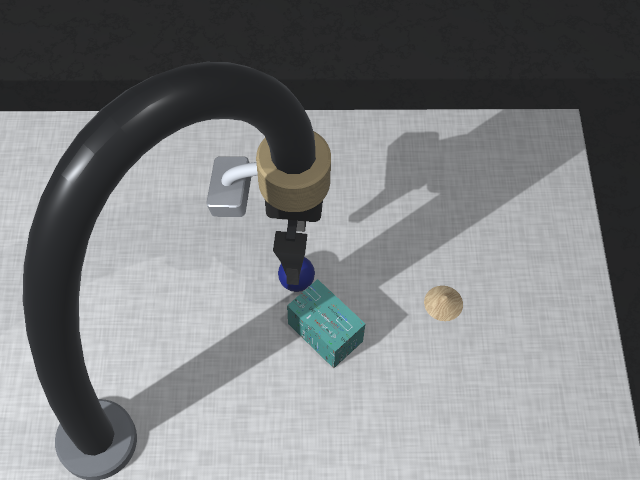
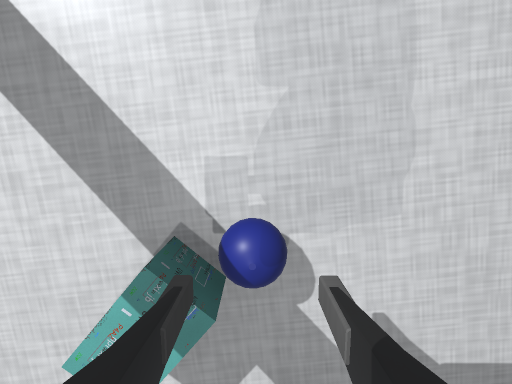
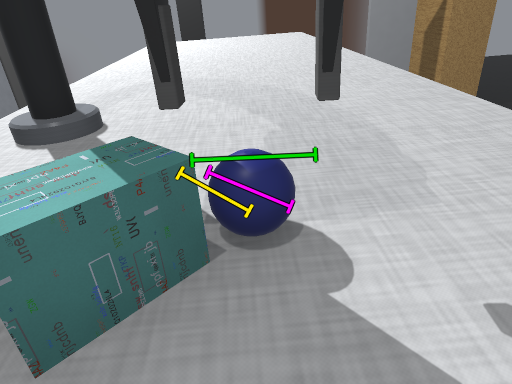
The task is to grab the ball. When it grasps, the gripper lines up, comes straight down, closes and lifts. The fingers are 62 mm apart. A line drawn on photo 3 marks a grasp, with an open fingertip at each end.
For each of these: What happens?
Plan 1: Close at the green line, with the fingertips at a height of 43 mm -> It slips out of the fingers as they lift.
